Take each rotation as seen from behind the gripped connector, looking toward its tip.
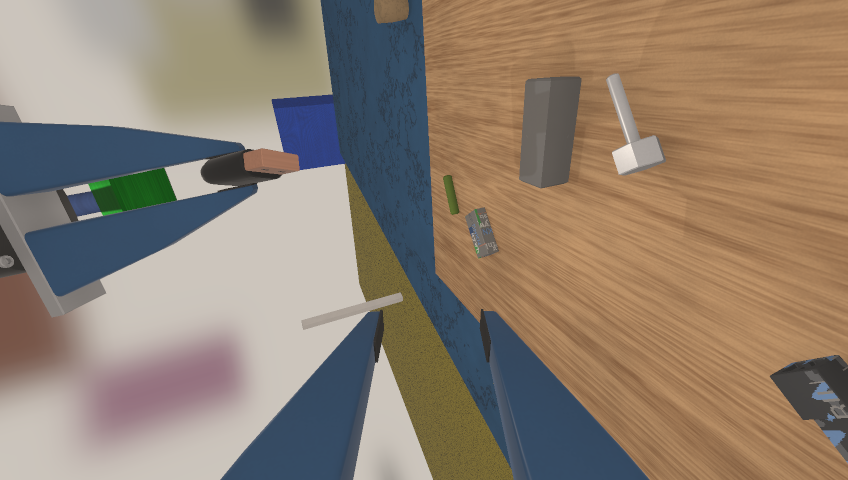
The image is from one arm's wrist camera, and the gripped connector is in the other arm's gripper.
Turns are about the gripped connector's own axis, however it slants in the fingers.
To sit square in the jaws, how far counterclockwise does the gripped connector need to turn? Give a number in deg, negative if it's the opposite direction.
-15
